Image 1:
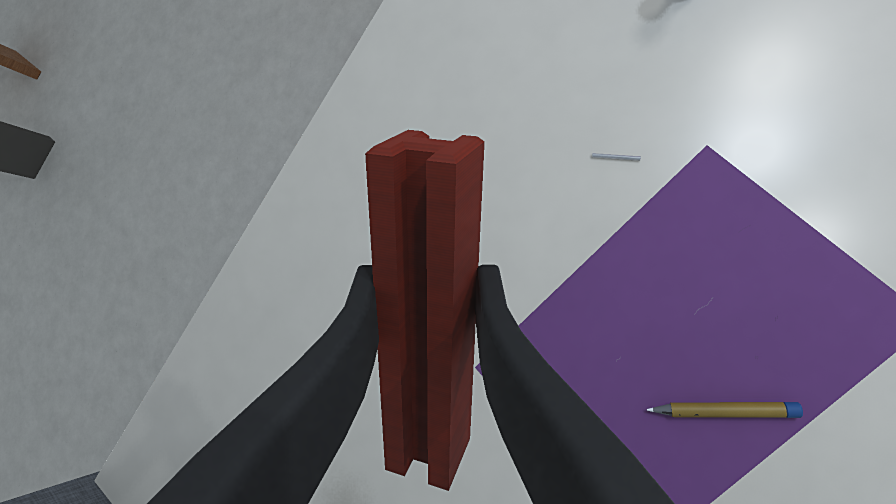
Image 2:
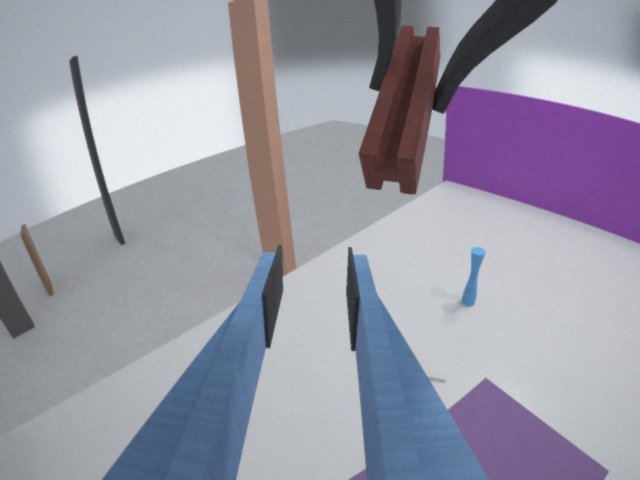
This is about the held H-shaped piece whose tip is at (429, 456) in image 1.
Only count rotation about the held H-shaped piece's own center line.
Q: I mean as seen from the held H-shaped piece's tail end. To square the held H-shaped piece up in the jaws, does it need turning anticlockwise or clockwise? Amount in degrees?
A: 20 degrees anticlockwise

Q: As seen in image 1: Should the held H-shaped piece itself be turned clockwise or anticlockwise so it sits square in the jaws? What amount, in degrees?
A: 20 degrees anticlockwise

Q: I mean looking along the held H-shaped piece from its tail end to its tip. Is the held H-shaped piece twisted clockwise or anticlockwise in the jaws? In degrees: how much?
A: 20 degrees clockwise
